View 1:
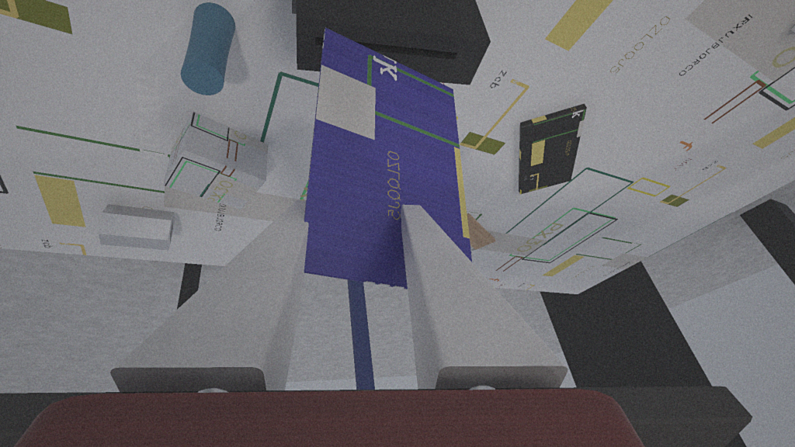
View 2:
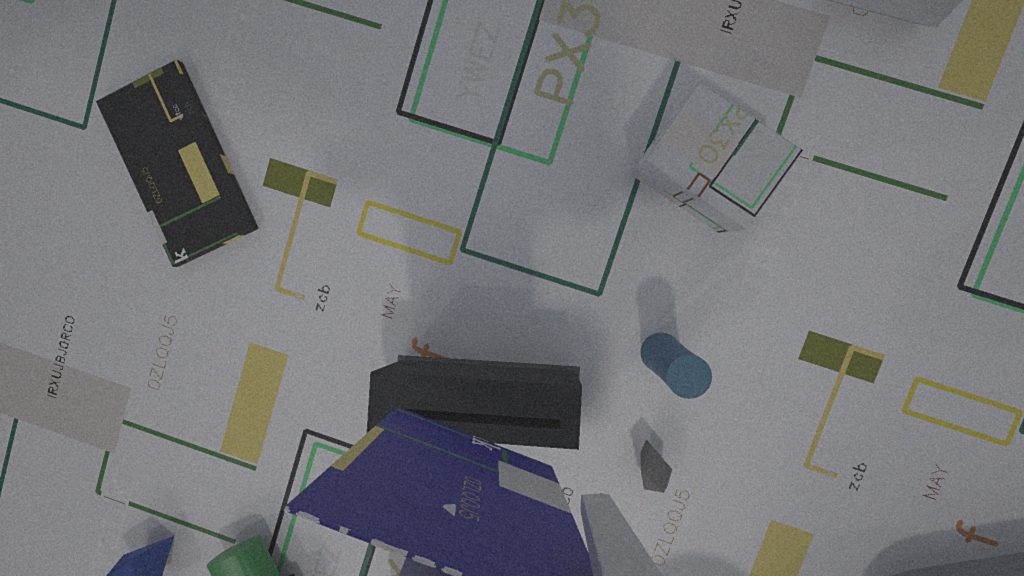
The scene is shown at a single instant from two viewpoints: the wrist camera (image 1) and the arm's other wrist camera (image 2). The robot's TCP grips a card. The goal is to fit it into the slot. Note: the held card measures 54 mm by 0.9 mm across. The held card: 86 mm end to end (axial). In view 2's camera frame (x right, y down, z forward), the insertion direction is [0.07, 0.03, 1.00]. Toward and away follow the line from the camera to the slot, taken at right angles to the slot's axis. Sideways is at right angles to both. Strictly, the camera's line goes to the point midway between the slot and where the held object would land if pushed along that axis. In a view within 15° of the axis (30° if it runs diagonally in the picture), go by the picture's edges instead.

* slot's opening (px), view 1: (389, 48)
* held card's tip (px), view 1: (394, 61)
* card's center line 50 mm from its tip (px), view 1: (396, 174)
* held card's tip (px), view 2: (474, 437)
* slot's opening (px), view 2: (479, 418)
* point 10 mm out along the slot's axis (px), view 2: (475, 425)
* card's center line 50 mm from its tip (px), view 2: (466, 490)
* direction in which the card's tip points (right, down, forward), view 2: [-0.04, 0.07, 1.00]
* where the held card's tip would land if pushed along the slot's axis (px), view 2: (479, 428)
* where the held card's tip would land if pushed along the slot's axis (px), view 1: (390, 41)
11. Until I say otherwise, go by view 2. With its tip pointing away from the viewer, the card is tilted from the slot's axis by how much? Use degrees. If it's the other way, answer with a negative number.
5
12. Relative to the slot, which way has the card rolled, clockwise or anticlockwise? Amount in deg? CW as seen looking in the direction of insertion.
clockwise, 18°
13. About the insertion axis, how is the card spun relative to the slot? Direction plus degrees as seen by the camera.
CW 18°
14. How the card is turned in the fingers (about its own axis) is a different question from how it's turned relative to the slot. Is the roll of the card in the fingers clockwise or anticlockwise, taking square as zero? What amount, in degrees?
clockwise, 24°
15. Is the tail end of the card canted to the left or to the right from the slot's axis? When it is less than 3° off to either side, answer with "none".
right
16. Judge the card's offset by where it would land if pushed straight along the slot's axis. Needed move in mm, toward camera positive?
3.1 mm
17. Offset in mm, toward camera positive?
-3.1 mm
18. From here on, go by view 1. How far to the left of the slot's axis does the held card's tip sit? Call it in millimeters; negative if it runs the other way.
-1.2
